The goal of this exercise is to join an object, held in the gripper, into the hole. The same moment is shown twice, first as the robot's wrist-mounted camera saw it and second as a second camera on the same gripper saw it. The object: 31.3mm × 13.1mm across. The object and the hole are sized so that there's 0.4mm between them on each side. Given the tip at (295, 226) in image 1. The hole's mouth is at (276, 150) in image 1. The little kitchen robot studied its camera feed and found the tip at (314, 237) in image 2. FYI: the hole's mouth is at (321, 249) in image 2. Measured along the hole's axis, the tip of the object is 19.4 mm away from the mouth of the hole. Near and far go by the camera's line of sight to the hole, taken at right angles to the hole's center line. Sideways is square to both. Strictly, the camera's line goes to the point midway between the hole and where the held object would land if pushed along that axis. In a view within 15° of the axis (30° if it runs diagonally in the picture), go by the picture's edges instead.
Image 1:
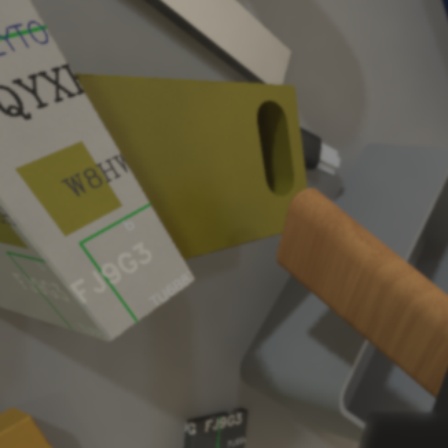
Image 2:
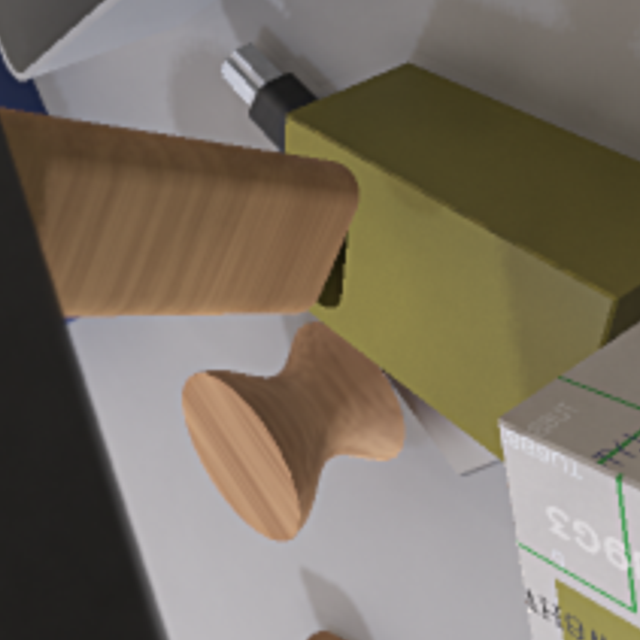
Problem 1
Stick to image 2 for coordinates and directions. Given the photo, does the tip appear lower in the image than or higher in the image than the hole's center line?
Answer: Higher
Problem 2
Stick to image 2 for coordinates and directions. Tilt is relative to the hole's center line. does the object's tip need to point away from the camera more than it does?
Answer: no
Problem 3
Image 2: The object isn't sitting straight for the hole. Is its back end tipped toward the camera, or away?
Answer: Toward
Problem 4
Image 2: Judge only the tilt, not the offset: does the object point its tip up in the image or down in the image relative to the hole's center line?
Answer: Down
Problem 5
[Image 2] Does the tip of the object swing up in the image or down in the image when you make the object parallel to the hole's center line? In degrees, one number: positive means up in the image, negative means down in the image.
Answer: +17
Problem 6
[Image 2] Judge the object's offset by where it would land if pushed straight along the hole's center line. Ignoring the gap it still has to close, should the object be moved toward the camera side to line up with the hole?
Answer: No
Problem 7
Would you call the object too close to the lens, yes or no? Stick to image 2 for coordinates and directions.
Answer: Yes
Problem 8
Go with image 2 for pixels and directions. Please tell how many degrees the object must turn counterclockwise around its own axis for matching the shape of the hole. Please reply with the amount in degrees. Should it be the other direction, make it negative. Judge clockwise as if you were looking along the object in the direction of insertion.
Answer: -2
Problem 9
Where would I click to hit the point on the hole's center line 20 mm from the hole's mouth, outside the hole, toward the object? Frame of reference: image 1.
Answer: (320, 152)
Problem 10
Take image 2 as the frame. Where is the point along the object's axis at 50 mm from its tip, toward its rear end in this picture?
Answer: (131, 224)
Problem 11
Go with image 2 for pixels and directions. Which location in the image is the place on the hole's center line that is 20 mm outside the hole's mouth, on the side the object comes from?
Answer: (254, 283)
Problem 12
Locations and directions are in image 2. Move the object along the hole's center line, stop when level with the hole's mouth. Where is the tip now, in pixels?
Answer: (385, 201)
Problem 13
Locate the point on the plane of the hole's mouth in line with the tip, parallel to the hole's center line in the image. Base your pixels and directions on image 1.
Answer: (253, 220)
